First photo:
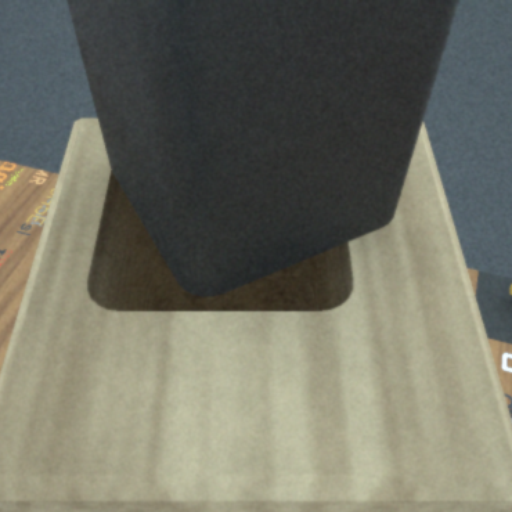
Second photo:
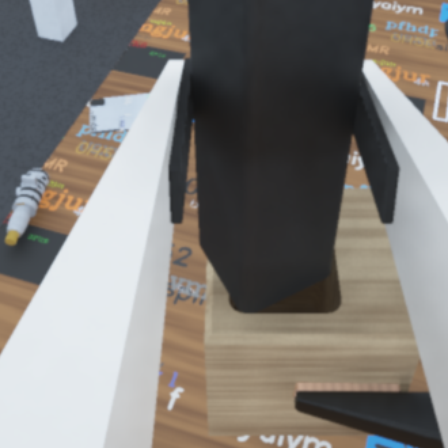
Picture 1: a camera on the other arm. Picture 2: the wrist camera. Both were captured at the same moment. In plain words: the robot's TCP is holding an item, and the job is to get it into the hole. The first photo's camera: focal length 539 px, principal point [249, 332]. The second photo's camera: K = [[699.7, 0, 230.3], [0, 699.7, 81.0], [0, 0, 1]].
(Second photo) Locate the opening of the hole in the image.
[282, 264]

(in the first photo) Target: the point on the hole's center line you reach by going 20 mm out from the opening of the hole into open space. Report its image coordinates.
[213, 26]

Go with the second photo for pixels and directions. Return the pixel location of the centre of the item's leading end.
[263, 254]

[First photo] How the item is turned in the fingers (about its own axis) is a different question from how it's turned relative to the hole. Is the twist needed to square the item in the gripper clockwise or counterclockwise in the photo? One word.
clockwise

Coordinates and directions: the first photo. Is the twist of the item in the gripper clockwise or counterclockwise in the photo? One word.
counterclockwise

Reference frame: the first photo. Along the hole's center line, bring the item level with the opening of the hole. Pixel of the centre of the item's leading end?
[247, 185]

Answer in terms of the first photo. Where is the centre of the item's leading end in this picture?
[247, 184]

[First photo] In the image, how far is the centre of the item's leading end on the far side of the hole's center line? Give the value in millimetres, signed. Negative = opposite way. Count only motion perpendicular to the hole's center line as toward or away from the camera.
4

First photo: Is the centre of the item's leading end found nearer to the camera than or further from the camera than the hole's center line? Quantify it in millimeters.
Further, 4 mm

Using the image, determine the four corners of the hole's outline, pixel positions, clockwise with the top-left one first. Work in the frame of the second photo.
[228, 220], [331, 220], [343, 313], [228, 313]

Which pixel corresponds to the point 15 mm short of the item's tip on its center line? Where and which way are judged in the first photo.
[247, 55]

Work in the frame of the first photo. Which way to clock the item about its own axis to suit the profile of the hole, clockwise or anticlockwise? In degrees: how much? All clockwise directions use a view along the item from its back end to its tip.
Clockwise, 28°

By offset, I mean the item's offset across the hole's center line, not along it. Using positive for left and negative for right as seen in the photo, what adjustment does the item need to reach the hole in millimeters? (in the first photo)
+3 mm

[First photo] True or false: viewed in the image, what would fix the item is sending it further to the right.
False

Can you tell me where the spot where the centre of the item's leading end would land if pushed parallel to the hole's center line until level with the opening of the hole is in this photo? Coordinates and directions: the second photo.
[263, 255]

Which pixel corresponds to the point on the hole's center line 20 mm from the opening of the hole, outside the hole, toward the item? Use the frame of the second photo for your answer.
[287, 212]

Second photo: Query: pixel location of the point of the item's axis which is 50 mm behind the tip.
[271, 108]

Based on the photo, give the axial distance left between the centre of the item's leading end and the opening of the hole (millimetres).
0 mm

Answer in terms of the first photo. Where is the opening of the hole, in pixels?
[223, 213]
